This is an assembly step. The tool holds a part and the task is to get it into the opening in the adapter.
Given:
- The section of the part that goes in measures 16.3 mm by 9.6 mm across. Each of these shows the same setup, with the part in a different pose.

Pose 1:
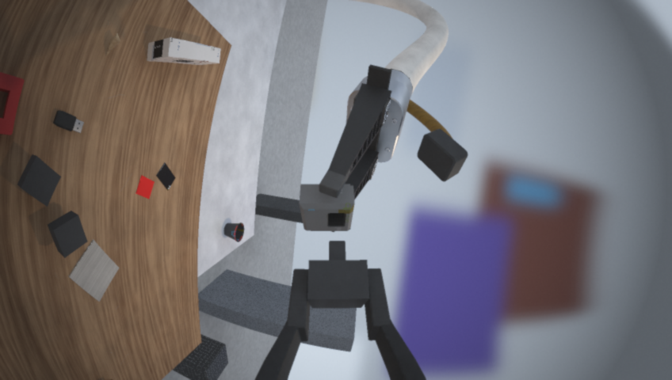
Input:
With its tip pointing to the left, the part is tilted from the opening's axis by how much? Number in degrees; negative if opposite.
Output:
0
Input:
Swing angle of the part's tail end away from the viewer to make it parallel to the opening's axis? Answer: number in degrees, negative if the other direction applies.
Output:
0
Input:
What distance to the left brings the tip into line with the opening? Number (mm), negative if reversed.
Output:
0
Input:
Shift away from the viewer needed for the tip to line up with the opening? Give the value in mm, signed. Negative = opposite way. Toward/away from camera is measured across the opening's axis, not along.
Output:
0
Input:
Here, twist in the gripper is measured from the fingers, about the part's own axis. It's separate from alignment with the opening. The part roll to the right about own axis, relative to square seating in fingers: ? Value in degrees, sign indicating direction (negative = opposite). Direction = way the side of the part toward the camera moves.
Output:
0
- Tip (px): (336, 245)
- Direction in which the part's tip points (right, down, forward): [0.00, -0.81, 0.59]
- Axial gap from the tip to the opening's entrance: 18 mm

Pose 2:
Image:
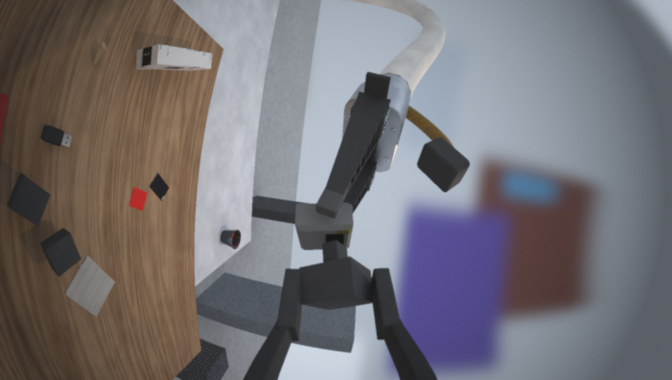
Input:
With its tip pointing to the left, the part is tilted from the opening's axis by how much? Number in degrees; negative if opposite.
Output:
+3
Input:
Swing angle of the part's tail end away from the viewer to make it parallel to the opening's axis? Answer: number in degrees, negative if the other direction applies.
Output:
0
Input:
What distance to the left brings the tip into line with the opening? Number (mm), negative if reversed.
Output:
0
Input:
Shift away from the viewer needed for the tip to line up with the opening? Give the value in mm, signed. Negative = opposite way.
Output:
0
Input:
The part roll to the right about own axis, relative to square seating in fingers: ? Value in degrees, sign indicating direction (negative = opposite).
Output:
-27
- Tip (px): (334, 245)
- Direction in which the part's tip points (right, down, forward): [-0.07, -0.81, 0.58]
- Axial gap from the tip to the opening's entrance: 4 mm

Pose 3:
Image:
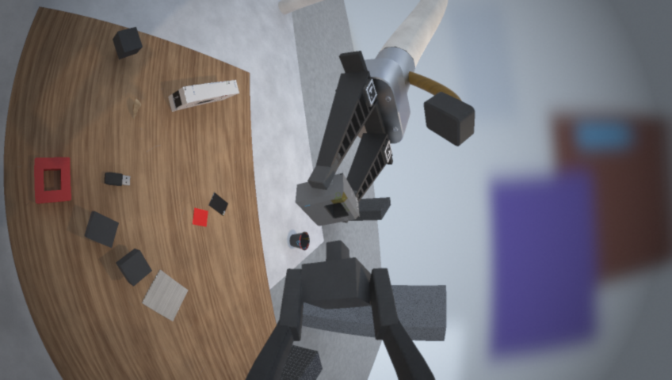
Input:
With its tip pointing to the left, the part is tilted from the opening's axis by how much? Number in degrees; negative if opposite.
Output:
0
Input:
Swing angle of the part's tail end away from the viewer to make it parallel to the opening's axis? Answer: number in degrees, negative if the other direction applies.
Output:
0
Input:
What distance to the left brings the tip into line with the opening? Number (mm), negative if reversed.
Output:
0
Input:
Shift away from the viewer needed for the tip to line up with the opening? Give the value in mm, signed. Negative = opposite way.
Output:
0
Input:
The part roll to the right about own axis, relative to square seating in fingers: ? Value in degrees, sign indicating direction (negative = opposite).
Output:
-22
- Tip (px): (338, 245)
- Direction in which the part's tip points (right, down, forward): [0.00, -0.81, 0.59]
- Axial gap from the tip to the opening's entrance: 25 mm

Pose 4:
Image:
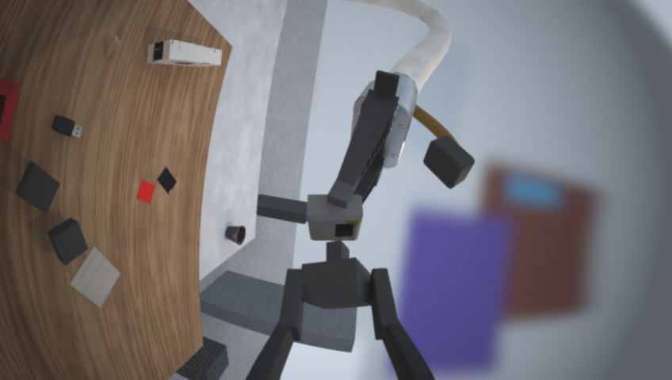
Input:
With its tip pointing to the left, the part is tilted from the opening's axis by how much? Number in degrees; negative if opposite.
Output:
0
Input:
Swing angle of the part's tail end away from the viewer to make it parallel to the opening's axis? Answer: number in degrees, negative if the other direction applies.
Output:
0
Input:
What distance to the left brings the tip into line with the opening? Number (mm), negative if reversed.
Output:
-4
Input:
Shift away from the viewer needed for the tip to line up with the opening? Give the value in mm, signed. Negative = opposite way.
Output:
+1
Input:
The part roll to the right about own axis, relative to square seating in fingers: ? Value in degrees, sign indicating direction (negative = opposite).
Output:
-22
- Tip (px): (338, 245)
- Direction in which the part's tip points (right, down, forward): [0.00, -0.81, 0.59]
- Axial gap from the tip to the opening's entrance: 11 mm

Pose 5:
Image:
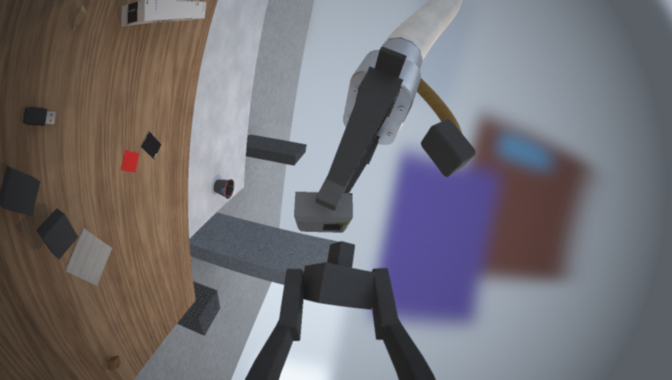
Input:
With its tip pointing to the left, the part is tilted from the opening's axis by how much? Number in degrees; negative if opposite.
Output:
-8
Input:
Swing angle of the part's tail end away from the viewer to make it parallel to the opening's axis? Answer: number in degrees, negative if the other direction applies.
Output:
+4
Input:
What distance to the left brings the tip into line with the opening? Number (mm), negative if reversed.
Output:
+6
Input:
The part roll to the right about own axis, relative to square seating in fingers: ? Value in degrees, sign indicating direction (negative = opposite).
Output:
+24
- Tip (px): (342, 244)
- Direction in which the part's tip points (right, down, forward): [0.16, -0.89, 0.43]
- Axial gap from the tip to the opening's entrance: 11 mm

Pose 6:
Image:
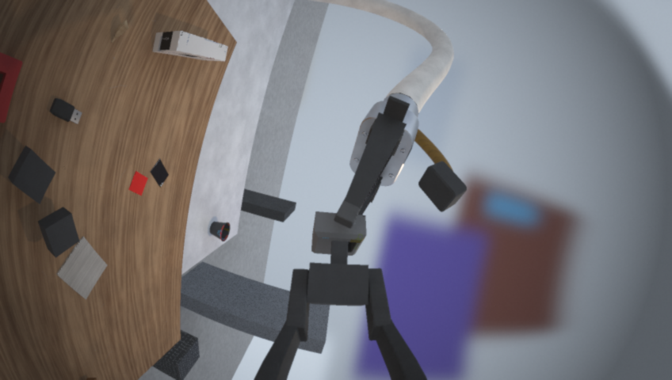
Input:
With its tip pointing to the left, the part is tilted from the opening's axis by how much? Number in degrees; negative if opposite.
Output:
-2
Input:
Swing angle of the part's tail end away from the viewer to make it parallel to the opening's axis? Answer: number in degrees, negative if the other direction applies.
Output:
-7
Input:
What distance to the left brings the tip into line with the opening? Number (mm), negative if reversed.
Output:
-4
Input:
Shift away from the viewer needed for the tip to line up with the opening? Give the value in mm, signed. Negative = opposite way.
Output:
+19
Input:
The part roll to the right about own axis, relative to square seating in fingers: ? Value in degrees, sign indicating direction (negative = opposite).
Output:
0
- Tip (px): (339, 244)
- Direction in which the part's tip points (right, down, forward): [0.05, -0.88, 0.48]
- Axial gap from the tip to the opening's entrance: 6 mm

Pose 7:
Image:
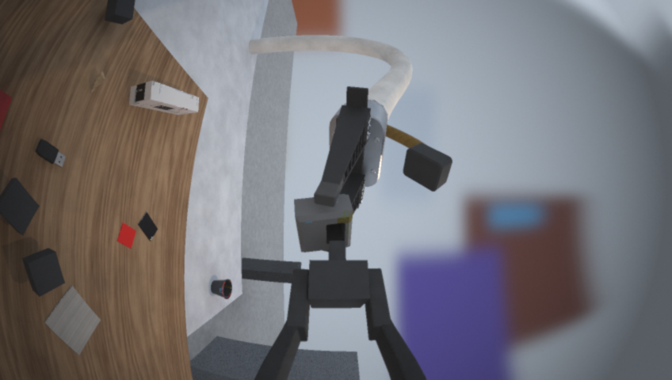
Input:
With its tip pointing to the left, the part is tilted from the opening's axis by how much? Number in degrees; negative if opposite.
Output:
-10
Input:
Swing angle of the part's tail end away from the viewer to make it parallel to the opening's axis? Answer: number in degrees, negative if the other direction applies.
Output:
-13
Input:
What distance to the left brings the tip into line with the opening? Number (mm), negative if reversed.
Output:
-1
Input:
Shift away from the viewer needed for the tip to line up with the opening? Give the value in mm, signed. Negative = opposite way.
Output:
-6
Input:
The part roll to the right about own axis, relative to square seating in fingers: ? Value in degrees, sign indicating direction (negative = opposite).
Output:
+1
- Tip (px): (336, 245)
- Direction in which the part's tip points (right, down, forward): [0.00, -0.81, 0.59]
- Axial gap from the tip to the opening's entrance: 5 mm

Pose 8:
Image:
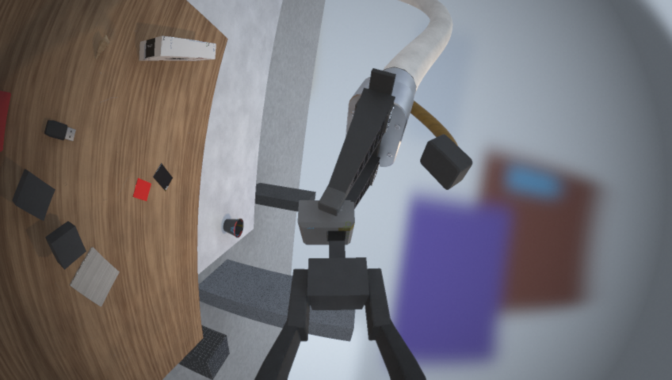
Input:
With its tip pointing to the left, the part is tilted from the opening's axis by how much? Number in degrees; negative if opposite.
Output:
0
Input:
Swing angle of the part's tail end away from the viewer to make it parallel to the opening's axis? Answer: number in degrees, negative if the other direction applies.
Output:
+8
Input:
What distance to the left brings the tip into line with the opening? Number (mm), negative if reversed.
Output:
0
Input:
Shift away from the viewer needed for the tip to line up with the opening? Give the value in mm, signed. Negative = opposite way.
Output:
0
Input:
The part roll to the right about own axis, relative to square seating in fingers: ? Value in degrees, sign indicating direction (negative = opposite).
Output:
-1
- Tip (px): (336, 246)
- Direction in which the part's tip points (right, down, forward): [0.00, -0.75, 0.66]
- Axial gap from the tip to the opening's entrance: 7 mm
